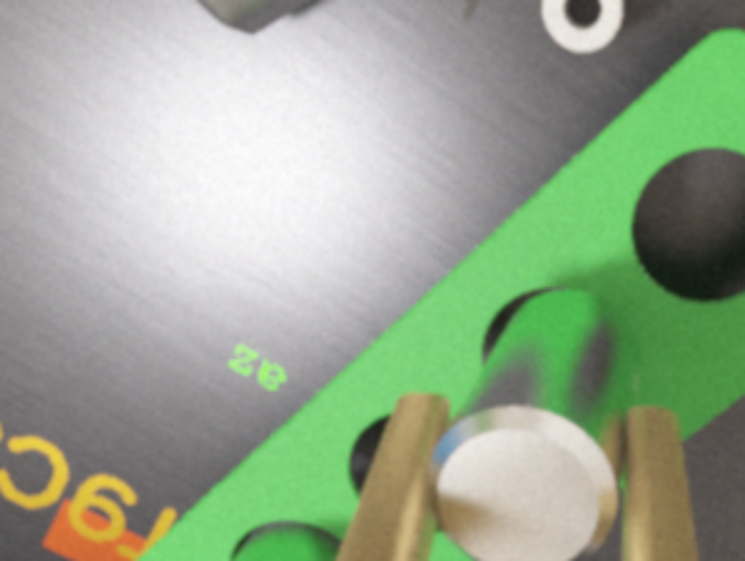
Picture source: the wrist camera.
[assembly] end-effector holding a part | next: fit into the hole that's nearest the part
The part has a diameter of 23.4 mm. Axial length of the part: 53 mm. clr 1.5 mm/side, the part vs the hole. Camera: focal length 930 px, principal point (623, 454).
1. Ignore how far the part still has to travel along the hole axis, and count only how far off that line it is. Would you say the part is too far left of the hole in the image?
No
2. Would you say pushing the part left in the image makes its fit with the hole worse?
No
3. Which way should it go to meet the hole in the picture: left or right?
Left
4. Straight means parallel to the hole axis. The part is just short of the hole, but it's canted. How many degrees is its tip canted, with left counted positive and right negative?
-5°
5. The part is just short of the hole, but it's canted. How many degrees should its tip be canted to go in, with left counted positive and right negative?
+5°
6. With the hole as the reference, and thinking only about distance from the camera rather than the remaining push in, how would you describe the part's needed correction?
Further from the camera
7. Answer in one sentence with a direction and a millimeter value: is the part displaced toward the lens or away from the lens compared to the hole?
It is displaced 3.4 mm toward the lens.
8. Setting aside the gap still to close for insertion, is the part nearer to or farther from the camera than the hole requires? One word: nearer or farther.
nearer
